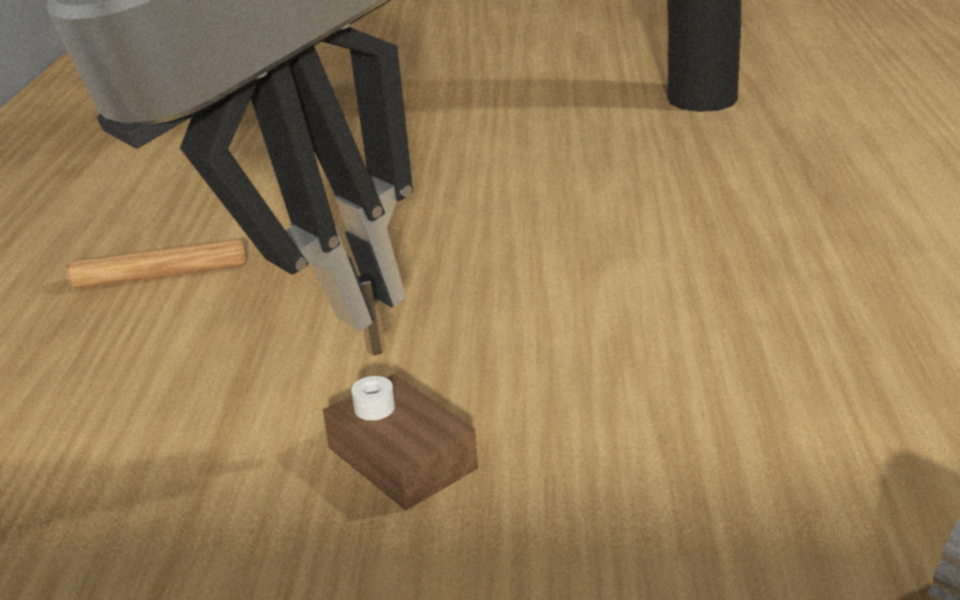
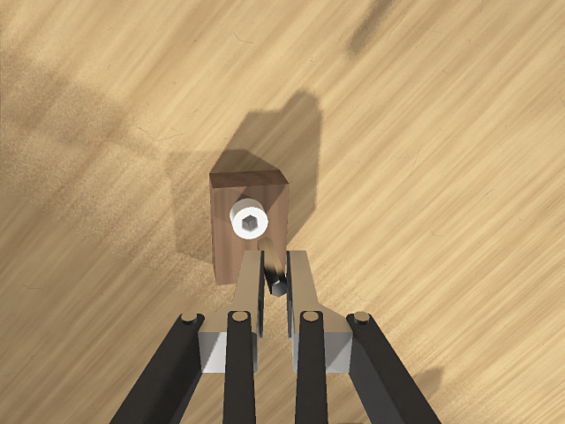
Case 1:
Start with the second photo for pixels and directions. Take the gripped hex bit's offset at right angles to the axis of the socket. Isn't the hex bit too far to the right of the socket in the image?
Yes
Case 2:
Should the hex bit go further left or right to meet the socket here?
left
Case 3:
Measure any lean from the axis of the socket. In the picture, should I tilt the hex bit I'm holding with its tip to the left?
Yes
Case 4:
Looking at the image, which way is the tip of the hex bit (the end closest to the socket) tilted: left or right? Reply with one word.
right
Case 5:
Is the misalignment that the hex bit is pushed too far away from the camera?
Yes
